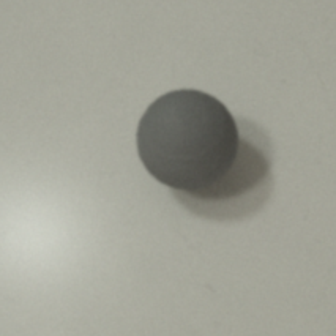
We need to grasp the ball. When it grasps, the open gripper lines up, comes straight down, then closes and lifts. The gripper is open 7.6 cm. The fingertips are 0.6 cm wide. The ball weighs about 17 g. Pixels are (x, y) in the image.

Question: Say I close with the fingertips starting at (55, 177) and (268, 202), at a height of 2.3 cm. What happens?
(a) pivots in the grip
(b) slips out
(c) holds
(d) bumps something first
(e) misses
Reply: e
